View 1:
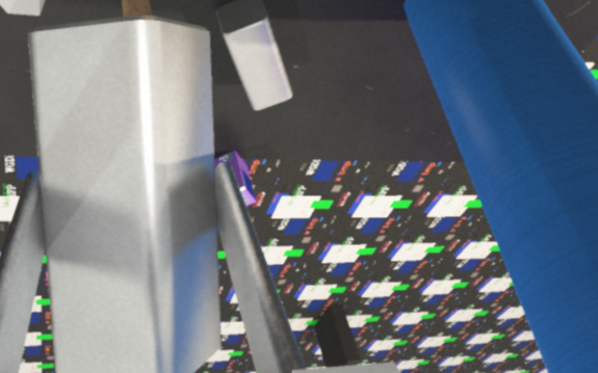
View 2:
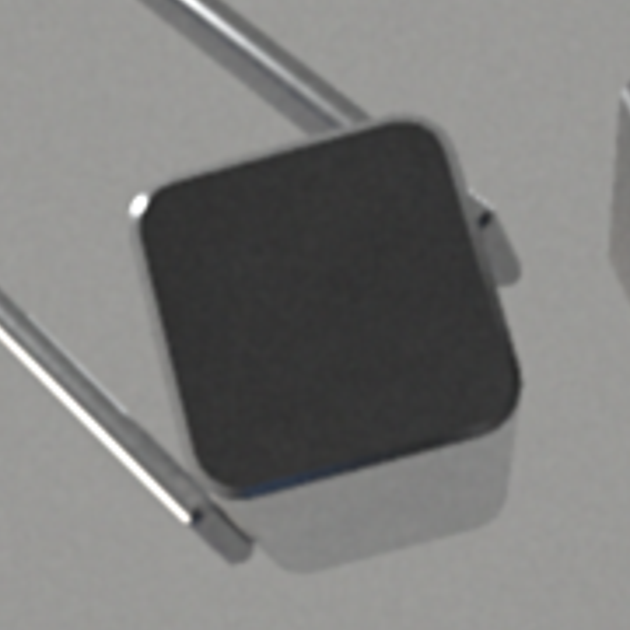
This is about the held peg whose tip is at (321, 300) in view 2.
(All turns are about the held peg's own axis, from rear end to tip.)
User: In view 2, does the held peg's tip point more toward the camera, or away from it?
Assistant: toward
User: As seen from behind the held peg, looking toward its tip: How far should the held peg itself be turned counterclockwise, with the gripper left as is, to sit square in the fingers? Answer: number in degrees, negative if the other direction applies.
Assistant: -31
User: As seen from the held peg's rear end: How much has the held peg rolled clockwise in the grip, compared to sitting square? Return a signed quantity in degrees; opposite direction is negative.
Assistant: -31
